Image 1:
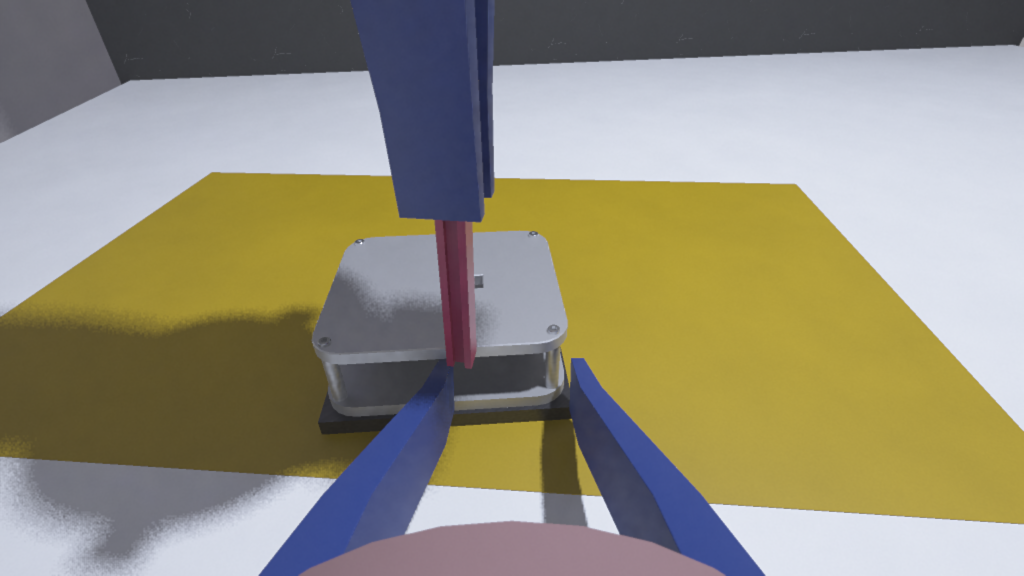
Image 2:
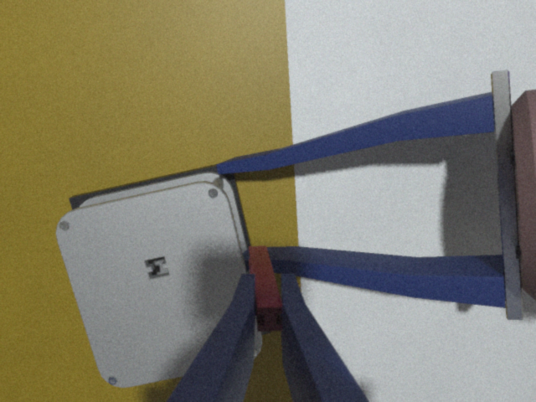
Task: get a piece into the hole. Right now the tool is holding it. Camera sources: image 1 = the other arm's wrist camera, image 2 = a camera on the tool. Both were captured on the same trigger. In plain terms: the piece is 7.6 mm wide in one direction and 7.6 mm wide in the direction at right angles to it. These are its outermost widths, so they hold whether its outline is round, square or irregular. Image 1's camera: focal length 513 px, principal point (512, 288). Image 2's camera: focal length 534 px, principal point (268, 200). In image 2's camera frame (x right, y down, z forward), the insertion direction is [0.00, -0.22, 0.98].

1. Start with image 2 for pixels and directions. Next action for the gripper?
Tilt the piece's rear end 3° left and 4° away from the camera, pivoting on its tip. Twist it 12° counterclockwise, as seen from its rear end. Move the piece 39.2 mm left and 20.9 mm away from the camera. Then slide it straight in.
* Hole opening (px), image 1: (471, 281)
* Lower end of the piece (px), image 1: (462, 358)
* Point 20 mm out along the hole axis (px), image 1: (467, 235)
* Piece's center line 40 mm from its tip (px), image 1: (455, 251)
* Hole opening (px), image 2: (156, 268)
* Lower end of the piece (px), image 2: (257, 254)
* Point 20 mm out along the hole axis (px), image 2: (146, 285)
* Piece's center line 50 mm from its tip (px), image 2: (265, 294)
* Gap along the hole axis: 1.6 mm
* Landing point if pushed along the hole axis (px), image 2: (257, 253)
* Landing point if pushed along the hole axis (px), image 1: (462, 361)
